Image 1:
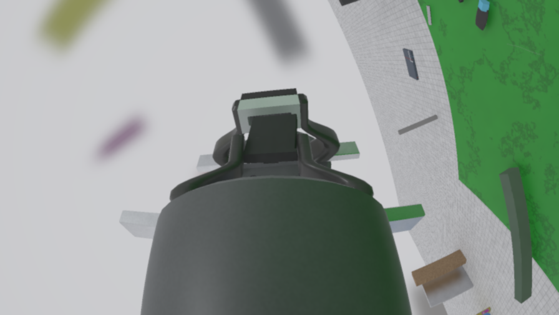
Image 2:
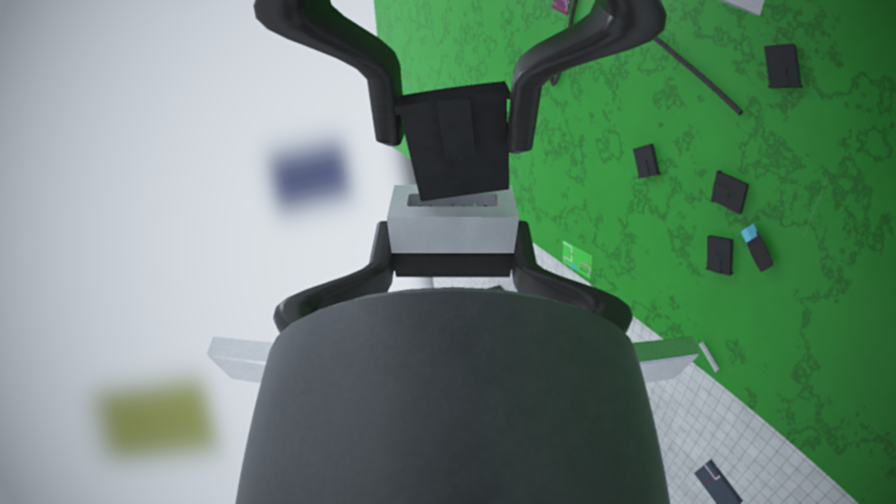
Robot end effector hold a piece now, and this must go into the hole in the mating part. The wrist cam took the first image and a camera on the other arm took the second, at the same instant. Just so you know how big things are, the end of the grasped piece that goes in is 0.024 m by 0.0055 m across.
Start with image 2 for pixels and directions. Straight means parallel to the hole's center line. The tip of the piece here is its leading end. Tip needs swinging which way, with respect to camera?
Toward the camera.
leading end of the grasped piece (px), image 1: [275, 119]

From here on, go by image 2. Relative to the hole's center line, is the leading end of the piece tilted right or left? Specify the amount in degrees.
6.8 degrees right
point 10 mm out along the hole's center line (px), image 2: [452, 167]
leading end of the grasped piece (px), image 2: [464, 189]
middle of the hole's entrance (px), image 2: [452, 199]
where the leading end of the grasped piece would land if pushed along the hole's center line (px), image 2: [464, 197]
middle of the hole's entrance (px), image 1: [269, 119]
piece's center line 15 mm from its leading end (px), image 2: [458, 143]
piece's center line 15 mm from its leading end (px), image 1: [272, 137]
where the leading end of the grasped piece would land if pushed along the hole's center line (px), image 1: [275, 116]

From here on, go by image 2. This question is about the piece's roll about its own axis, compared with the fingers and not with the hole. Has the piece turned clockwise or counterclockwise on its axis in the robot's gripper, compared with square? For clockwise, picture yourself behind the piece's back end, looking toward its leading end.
counterclockwise
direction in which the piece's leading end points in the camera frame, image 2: [0.12, 0.66, 0.74]
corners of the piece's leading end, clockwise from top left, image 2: [420, 189], [506, 177], [510, 190], [420, 202]
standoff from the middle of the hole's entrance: 2.6 mm
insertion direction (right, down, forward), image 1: [-0.04, -0.63, 0.78]
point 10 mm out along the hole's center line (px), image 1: [269, 128]

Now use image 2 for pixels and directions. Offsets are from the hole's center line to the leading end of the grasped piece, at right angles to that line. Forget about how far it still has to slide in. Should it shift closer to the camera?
Yes

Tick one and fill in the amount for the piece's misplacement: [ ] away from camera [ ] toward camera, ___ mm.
Away from camera, 1.2 mm

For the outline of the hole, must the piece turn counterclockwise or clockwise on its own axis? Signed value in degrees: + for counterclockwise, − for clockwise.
-4.0

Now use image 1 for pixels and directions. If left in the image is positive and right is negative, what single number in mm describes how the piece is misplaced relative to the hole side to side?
-3.0 mm
